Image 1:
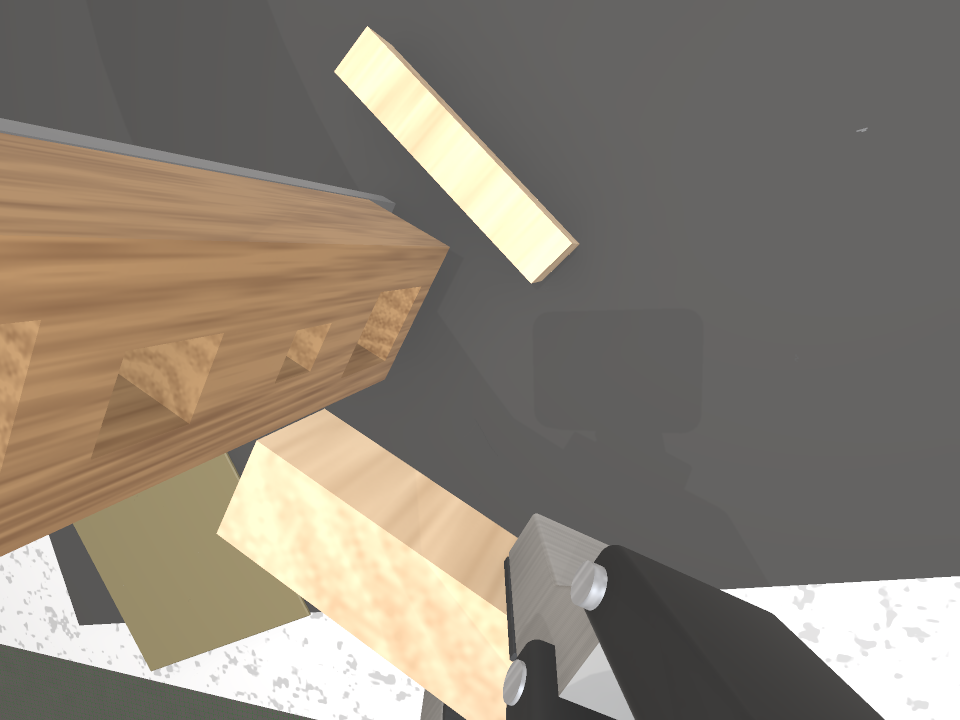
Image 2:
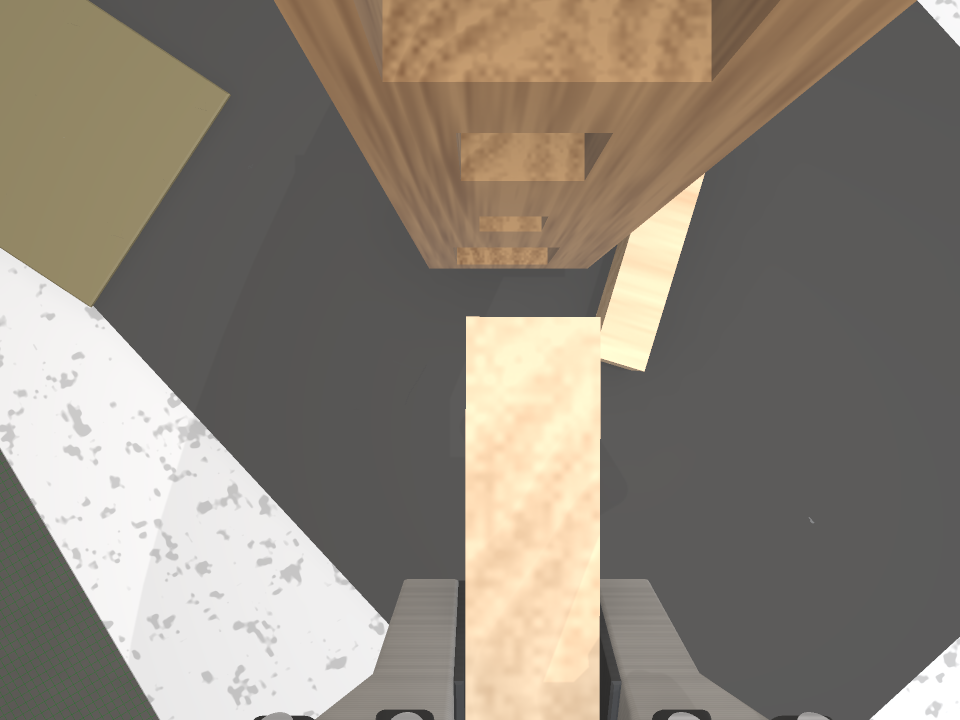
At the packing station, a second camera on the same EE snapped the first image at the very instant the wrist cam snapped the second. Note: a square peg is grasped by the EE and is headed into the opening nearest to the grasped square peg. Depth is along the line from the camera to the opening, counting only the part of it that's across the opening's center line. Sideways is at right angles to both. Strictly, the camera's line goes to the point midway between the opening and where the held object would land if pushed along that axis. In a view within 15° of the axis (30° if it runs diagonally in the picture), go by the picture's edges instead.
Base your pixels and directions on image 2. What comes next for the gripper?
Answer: It's lined up and straight, so slide it straight in.
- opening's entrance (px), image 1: (161, 392)
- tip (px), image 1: (273, 467)
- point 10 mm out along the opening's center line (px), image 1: (203, 421)
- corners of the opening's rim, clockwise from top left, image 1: (125, 351), (224, 332), (189, 424), (90, 460)
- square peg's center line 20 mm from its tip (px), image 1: (365, 531)
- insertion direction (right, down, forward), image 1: [-0.84, -0.52, 0.17]
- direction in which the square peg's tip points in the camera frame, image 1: [-0.84, -0.52, 0.16]
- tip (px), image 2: (527, 320)
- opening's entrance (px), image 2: (527, 159)
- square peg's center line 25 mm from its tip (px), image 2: (527, 476)
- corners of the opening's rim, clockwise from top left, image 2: (455, 133), (613, 133), (584, 180), (460, 180)
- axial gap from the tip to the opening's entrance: 25.5 mm
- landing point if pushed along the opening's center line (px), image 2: (527, 161)
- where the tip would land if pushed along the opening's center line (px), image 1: (165, 391)
